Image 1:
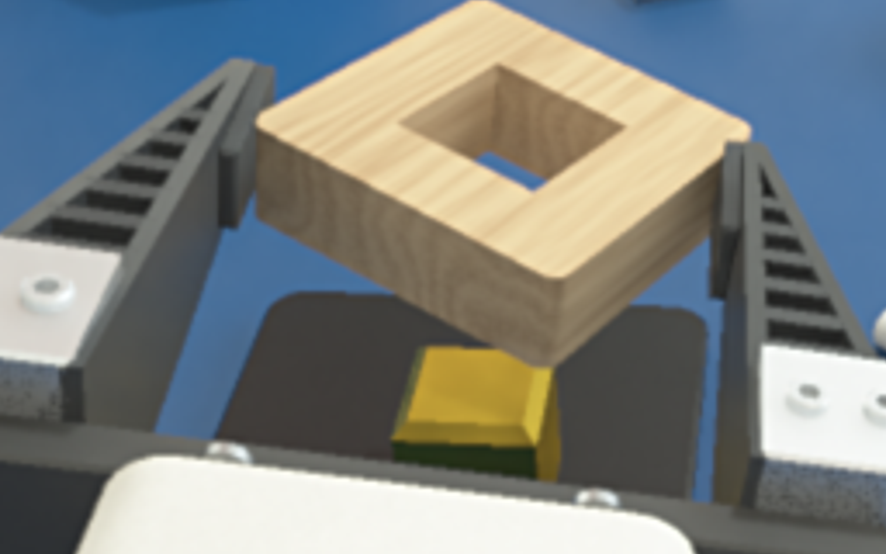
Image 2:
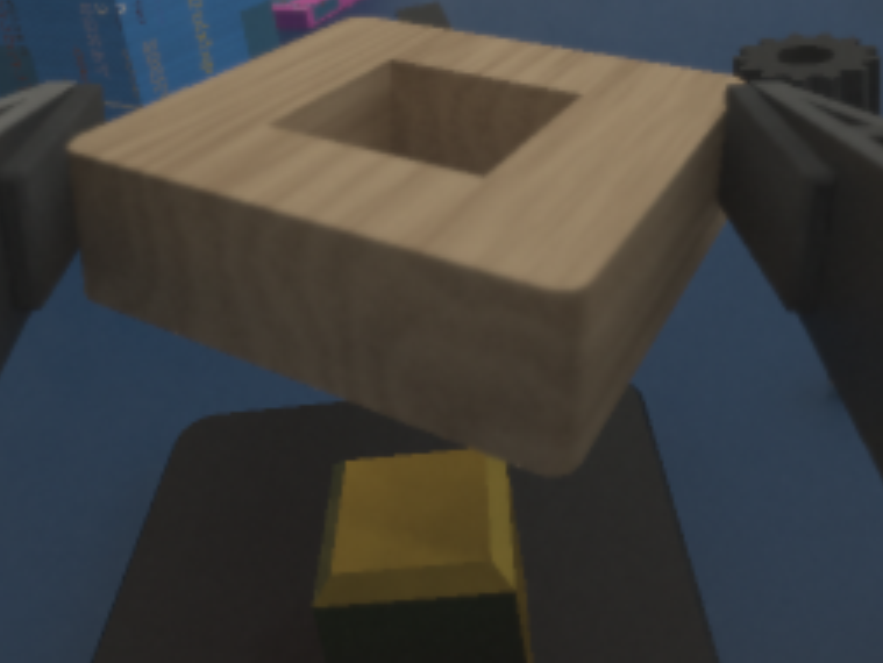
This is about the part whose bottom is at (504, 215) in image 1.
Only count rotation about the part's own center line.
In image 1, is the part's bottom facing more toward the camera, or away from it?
Away
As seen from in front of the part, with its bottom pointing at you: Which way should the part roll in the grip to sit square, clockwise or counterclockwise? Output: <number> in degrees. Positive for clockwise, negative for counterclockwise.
30
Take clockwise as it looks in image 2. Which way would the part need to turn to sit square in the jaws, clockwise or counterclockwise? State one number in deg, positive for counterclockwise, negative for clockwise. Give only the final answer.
30
